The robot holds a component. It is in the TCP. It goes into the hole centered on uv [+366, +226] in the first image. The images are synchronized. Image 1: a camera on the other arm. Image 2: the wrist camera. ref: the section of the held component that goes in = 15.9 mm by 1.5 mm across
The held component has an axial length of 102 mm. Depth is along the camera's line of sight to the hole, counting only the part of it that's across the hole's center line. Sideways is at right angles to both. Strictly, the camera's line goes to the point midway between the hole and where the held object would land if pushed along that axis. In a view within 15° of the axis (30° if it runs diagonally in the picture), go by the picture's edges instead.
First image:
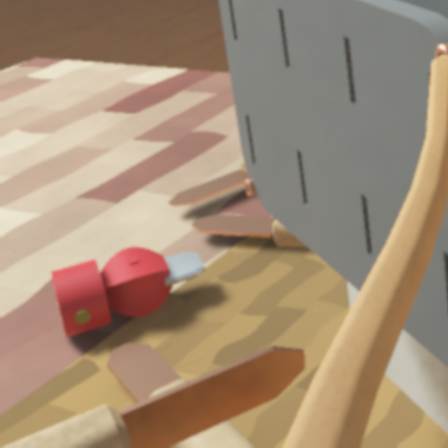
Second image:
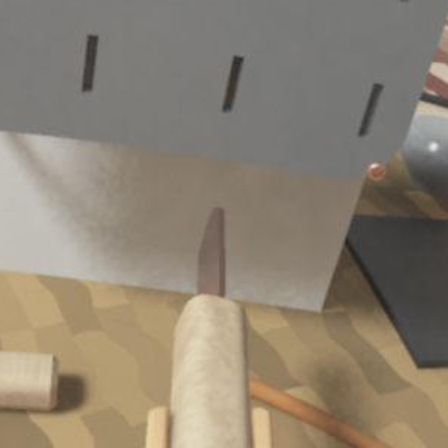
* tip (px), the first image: (304, 358)
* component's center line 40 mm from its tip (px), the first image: (142, 430)
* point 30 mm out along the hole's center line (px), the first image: (255, 267)
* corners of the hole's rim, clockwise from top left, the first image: (360, 193), (366, 197), (372, 258), (367, 253)
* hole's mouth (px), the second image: (232, 85)
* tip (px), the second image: (211, 216)
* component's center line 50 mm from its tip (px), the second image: (210, 337)
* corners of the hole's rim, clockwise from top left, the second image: (233, 55), (244, 57), (232, 113), (221, 112)
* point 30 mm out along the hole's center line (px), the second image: (234, 132)
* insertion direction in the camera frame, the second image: [-0.02, -0.71, 0.70]
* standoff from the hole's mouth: 21 mm
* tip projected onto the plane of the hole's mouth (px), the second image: (211, 178)
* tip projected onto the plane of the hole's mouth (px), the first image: (377, 326)
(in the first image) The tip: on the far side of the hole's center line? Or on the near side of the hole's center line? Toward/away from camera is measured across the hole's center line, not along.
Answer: far side
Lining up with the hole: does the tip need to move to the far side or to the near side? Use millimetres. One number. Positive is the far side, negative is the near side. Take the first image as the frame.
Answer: -17
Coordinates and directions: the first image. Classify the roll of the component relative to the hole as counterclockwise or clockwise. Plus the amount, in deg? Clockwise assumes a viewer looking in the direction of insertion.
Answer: clockwise, 10°
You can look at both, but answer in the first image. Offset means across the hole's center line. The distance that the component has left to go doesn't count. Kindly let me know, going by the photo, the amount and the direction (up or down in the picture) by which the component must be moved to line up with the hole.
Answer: Up, 25 mm
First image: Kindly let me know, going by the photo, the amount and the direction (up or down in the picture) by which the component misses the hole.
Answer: Down, 25 mm
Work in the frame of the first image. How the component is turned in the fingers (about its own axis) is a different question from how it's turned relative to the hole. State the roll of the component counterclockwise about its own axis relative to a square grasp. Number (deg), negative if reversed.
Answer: -19
